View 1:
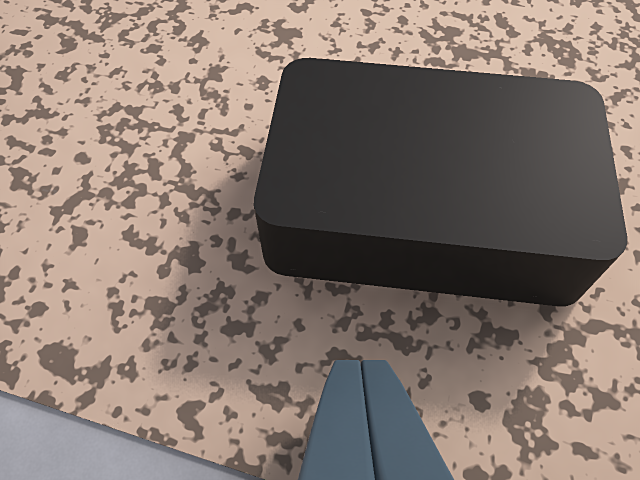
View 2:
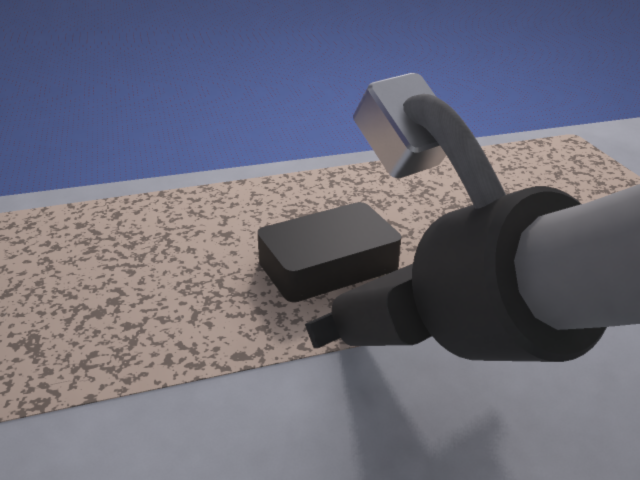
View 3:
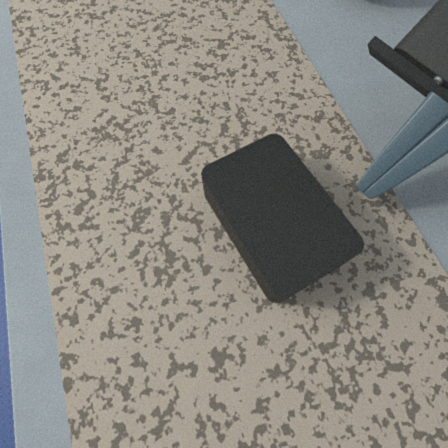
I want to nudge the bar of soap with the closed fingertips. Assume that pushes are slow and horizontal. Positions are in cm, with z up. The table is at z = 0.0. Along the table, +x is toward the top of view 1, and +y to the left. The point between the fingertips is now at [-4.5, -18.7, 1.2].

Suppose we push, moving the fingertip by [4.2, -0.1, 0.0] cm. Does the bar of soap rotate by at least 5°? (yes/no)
yes

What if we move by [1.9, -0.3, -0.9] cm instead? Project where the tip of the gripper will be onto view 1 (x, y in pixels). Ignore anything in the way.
[366, 310]

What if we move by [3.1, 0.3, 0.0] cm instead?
[344, 251]

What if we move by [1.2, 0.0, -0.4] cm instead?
[357, 326]
